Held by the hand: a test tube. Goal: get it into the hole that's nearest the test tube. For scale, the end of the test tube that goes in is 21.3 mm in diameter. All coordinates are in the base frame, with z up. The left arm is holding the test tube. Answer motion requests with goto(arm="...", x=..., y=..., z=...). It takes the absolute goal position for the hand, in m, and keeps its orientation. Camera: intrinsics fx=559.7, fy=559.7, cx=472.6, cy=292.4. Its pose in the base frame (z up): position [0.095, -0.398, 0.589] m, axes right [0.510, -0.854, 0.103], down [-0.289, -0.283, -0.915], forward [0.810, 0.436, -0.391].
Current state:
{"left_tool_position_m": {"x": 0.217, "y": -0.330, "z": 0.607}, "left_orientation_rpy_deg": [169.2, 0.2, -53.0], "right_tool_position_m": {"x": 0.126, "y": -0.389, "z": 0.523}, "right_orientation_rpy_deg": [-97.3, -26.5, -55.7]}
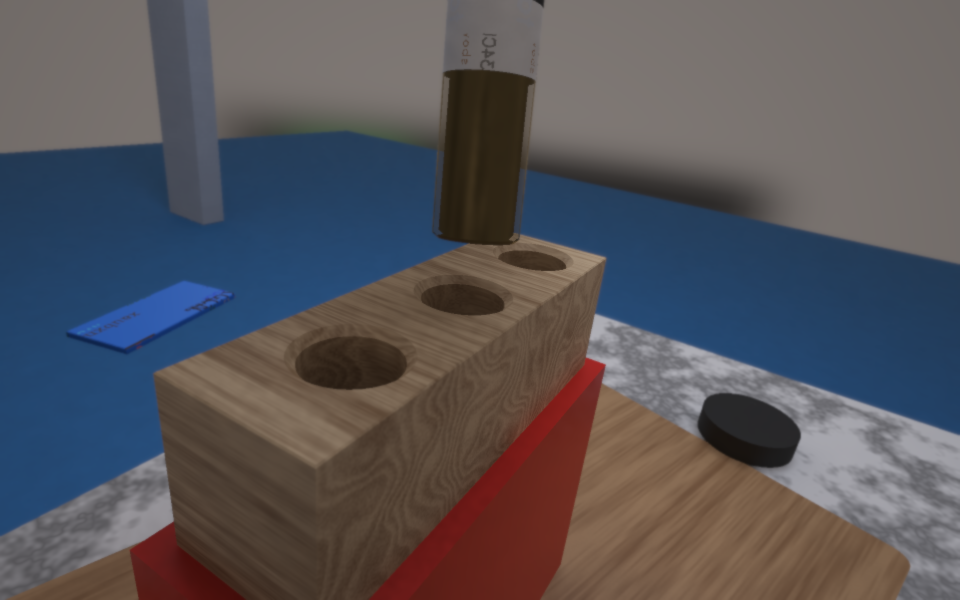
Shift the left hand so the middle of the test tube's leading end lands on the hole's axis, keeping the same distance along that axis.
goto(arm="left", x=0.221, y=-0.326, z=0.607)
